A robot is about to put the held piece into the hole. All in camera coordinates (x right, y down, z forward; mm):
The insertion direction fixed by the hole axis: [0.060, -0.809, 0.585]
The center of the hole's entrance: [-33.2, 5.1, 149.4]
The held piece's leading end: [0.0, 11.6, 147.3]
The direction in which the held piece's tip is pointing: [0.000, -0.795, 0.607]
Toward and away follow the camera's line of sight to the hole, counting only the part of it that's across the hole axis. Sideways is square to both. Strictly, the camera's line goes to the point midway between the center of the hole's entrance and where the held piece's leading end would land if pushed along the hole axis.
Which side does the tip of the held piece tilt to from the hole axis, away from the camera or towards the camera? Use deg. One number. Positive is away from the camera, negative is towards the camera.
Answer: 2.1
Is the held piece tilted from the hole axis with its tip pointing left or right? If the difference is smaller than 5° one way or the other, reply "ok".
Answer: ok
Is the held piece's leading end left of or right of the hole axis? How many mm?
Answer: right, 33.5 mm
